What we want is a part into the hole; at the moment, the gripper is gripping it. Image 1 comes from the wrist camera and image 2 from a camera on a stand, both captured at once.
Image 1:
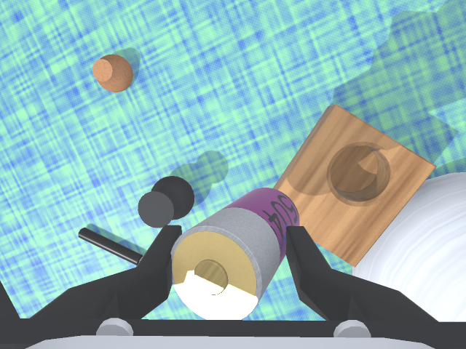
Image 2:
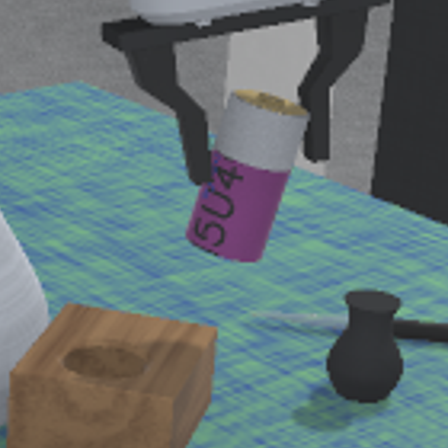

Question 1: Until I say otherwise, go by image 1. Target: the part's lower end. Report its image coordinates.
(267, 219)
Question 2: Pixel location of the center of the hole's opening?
(361, 174)
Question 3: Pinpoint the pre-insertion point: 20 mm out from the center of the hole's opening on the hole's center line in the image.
(373, 183)
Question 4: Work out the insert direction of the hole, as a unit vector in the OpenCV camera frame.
[0.16, -0.18, 0.97]
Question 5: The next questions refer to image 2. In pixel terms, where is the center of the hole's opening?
(104, 358)
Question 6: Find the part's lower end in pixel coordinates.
(223, 246)
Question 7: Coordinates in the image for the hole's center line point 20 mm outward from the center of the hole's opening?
(108, 300)
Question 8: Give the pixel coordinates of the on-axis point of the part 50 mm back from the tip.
(270, 101)
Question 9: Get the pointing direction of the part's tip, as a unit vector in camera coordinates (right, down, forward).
[-0.25, 0.90, 0.36]
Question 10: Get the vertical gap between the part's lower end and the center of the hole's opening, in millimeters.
30.9 mm
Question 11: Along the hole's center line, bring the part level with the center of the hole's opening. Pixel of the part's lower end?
(215, 333)
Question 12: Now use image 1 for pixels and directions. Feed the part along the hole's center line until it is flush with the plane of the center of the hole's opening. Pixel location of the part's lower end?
(270, 199)
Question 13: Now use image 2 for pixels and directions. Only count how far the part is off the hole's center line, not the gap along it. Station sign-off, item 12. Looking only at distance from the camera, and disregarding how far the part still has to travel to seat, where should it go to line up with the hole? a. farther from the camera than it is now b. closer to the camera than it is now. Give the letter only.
b
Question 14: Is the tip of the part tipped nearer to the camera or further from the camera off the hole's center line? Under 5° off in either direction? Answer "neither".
neither
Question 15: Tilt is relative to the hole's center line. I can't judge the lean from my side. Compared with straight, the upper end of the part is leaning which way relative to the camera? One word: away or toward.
away
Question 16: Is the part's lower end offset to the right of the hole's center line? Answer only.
yes
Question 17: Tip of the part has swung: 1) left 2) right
1
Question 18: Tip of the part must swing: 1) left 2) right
2
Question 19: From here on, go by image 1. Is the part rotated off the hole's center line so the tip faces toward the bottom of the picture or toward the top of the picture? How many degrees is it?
down, 1°
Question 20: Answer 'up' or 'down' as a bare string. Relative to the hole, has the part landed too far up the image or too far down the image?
down
